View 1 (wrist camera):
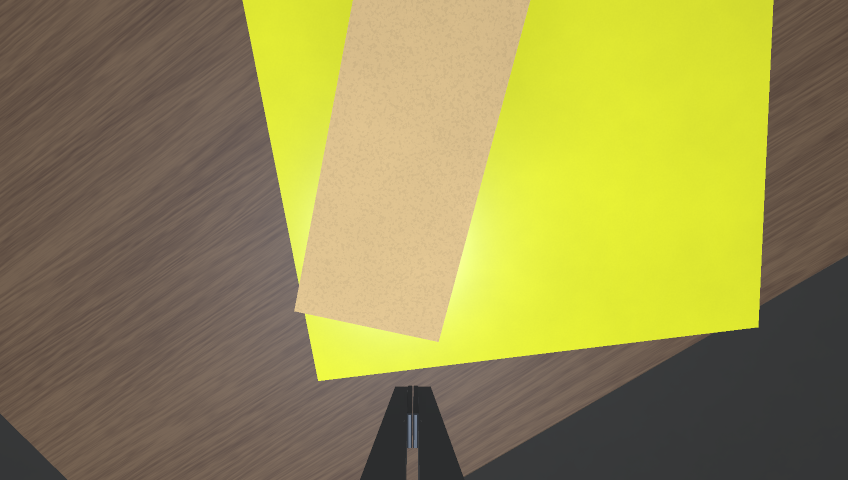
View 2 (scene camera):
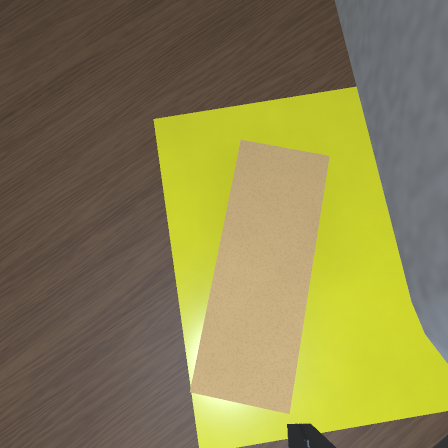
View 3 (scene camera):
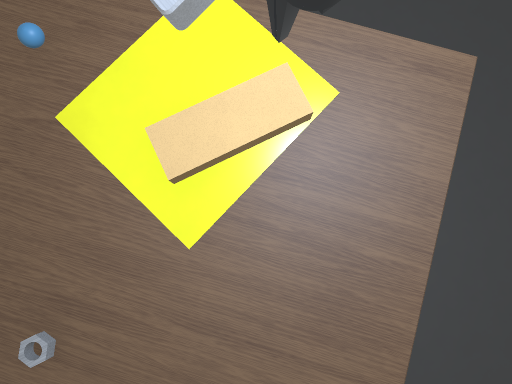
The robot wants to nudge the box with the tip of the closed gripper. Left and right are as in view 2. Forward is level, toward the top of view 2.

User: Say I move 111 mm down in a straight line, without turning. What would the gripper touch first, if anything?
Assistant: The box
